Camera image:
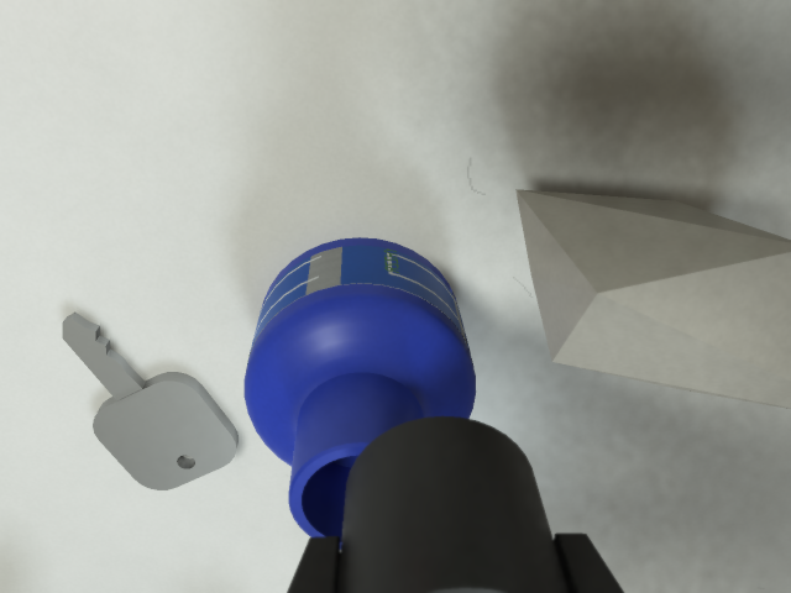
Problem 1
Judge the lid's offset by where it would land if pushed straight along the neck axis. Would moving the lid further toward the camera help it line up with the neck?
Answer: No
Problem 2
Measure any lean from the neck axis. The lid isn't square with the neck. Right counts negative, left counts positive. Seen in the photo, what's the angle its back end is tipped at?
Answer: 2°
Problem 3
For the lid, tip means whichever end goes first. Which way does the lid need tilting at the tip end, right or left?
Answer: Left
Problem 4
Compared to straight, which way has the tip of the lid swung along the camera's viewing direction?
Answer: Away from the camera
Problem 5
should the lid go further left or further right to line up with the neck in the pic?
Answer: further left
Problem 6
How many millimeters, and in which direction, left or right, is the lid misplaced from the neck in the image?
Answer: 11.0 mm, right
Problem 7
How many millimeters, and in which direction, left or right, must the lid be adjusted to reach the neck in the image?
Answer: 11.0 mm, left
